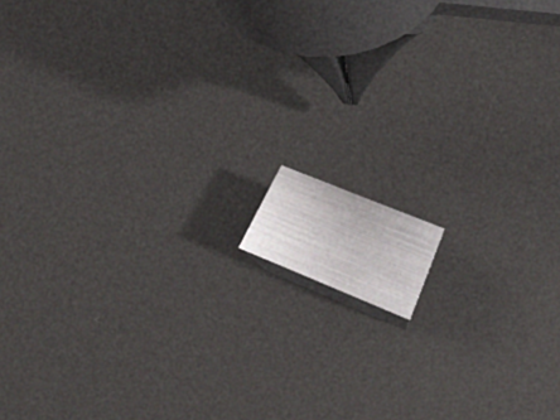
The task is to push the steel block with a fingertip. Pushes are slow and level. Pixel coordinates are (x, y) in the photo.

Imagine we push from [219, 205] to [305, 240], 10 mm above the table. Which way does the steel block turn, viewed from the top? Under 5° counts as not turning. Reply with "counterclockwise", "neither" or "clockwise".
neither
